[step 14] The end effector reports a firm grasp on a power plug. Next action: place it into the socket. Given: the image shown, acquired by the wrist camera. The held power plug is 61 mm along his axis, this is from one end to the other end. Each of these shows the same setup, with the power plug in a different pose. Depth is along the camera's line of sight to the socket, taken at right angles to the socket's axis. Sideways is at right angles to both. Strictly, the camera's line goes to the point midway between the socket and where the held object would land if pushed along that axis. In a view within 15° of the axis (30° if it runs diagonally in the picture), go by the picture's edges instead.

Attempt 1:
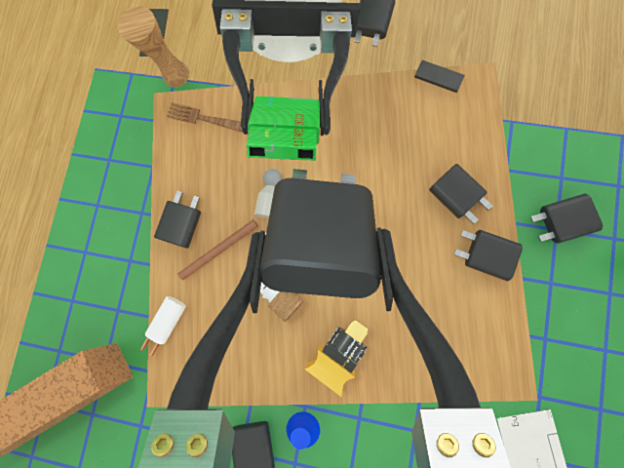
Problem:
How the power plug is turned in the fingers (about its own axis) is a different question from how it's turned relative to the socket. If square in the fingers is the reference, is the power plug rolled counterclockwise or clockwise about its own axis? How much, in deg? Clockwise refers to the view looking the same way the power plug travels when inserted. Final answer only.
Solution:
7.8 degrees clockwise
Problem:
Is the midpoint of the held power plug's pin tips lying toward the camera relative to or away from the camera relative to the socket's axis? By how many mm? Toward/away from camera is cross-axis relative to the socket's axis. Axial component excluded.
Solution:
6.7 mm away
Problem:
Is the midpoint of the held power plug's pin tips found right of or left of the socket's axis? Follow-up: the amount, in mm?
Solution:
19.9 mm right
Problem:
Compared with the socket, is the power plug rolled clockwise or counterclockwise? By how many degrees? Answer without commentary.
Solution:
2.5 degrees clockwise
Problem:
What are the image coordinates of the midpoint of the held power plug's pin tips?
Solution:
(323, 174)
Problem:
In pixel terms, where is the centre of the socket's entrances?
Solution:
(281, 152)

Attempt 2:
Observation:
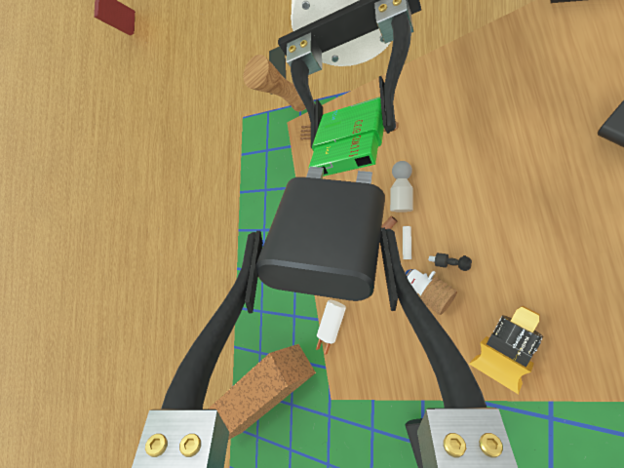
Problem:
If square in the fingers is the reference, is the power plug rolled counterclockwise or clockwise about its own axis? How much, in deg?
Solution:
0.3 degrees counterclockwise
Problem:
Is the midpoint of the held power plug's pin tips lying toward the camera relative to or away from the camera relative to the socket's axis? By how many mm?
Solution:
2.1 mm toward
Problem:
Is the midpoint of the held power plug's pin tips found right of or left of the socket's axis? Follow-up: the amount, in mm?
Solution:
0.5 mm right
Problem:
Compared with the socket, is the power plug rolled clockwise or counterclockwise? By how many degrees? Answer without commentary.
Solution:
21.9 degrees clockwise
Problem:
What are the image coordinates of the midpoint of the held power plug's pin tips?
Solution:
(340, 171)
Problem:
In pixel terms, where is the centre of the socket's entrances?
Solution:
(340, 166)

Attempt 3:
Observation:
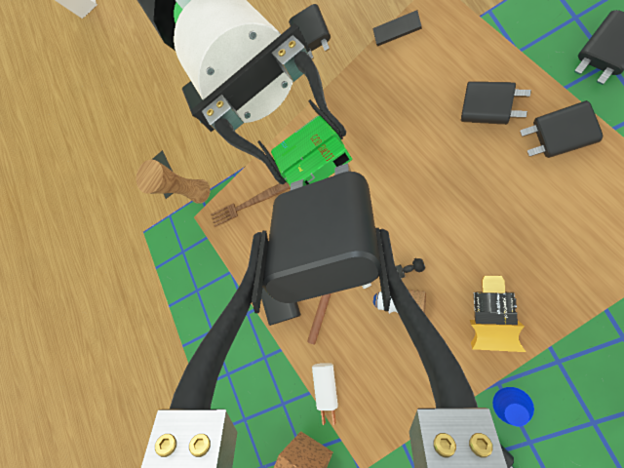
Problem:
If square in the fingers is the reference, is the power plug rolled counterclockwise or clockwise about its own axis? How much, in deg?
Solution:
21.1 degrees counterclockwise
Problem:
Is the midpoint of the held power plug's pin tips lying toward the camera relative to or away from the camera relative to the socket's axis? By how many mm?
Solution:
2.3 mm toward
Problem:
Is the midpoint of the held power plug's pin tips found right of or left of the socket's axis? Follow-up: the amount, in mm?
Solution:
1.1 mm left
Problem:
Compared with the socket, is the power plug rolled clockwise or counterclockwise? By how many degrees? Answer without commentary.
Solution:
7.5 degrees clockwise
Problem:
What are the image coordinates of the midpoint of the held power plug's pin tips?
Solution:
(320, 176)
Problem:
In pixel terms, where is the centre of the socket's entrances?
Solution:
(322, 174)

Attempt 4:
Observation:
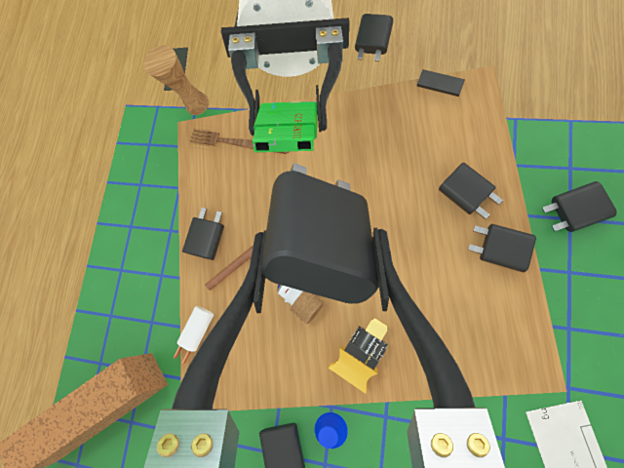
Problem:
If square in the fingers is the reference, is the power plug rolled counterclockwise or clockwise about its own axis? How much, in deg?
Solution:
26.6 degrees clockwise
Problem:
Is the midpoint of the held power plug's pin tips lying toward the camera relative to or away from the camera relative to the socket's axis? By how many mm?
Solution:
2.8 mm toward
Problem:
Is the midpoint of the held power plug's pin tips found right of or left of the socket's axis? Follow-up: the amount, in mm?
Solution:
19.6 mm right
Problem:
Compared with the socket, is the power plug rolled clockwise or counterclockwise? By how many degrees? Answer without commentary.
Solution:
26.6 degrees clockwise
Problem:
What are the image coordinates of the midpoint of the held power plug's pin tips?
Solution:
(320, 176)
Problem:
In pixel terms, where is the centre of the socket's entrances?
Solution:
(283, 145)

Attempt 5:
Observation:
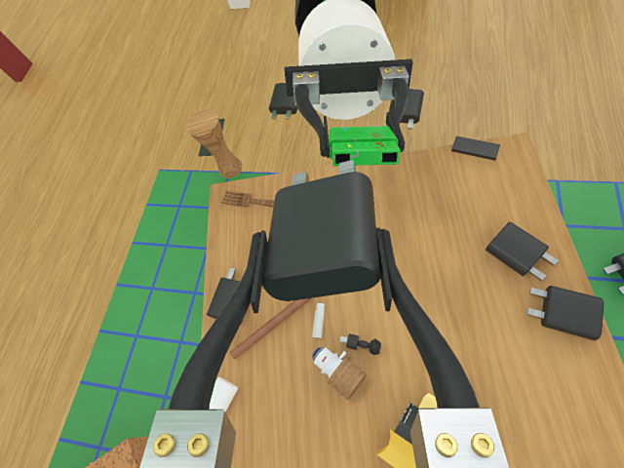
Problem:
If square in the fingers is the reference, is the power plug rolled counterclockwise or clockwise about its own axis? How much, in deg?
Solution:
16.8 degrees counterclockwise
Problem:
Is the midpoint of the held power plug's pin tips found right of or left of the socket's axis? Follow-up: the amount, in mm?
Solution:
19.8 mm left
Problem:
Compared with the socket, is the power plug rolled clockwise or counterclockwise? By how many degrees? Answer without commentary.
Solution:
16.3 degrees counterclockwise
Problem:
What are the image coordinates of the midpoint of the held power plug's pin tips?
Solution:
(324, 169)
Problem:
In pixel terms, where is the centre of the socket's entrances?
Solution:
(366, 157)

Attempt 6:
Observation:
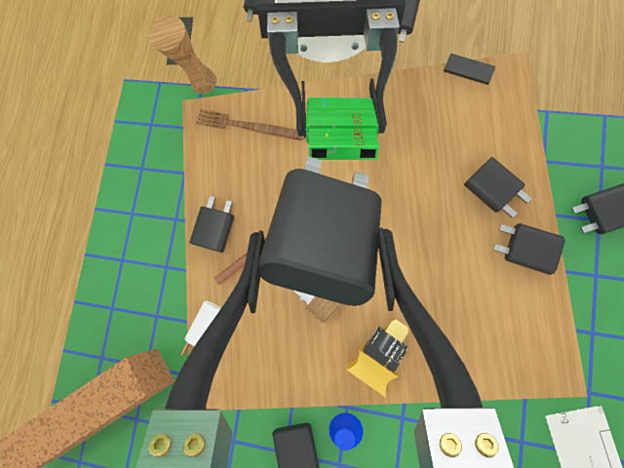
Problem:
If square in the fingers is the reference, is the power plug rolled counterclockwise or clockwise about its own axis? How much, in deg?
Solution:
17.2 degrees clockwise
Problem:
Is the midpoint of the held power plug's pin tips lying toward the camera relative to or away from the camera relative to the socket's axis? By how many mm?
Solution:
4.0 mm away
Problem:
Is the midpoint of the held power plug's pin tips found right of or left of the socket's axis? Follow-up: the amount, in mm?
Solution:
3.2 mm left
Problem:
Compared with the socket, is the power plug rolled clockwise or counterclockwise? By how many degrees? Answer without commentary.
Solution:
15.4 degrees clockwise
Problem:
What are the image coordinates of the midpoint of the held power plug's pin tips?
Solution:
(337, 168)
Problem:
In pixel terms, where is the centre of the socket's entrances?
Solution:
(343, 153)
